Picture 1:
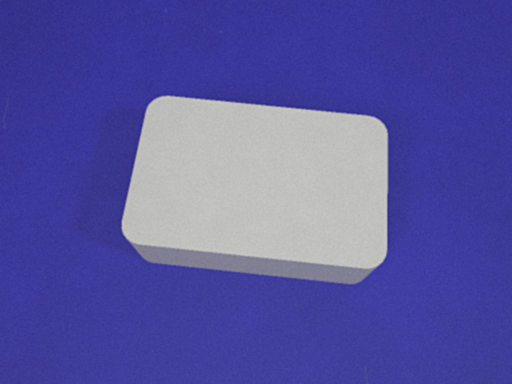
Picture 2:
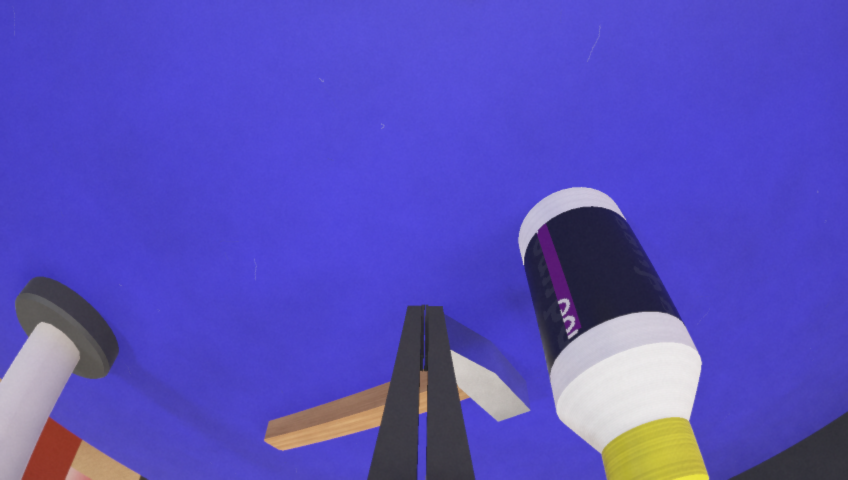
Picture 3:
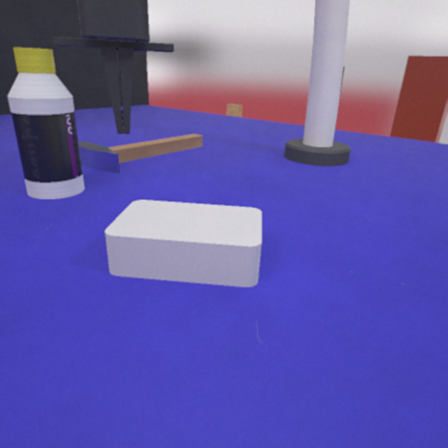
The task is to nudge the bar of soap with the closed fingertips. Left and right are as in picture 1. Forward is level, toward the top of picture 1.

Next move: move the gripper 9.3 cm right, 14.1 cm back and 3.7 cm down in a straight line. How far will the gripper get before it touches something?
About 12.8 cm
